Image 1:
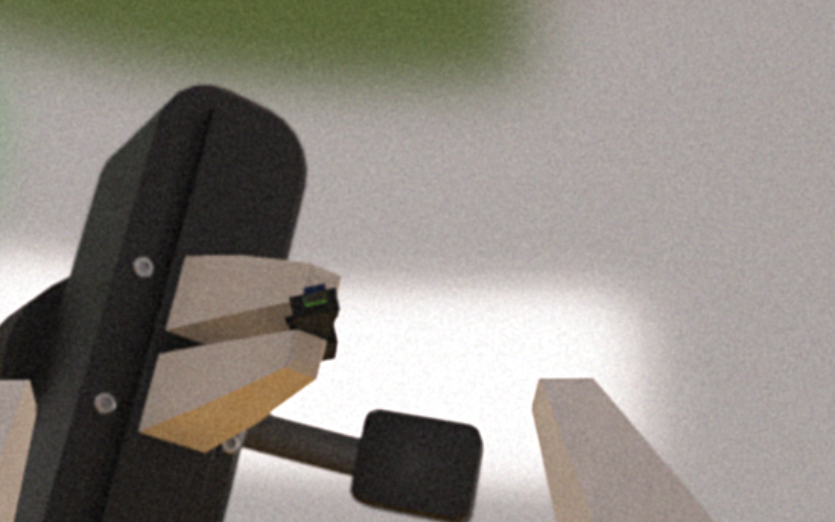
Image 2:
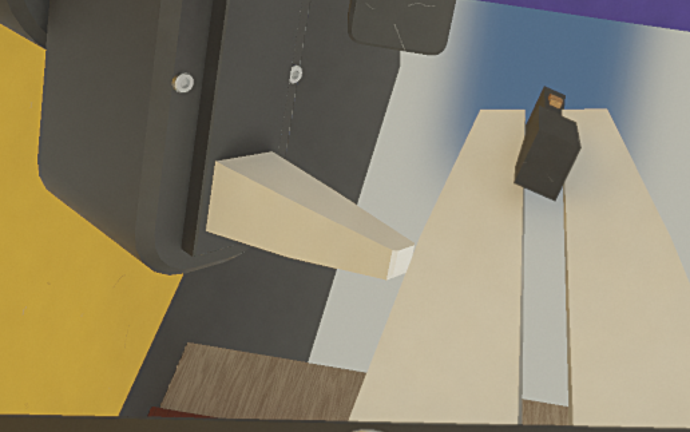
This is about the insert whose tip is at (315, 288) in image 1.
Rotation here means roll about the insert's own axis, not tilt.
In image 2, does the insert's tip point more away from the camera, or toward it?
Away
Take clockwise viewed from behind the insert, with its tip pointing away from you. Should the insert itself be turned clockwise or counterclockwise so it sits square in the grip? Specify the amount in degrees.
Counterclockwise, 25°
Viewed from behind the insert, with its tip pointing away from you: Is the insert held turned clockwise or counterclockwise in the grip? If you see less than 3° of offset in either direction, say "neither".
Clockwise
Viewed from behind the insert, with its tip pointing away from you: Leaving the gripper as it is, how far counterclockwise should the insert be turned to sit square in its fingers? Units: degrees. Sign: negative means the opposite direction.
25
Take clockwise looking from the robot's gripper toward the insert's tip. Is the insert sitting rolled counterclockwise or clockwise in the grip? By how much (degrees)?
Clockwise, 25°
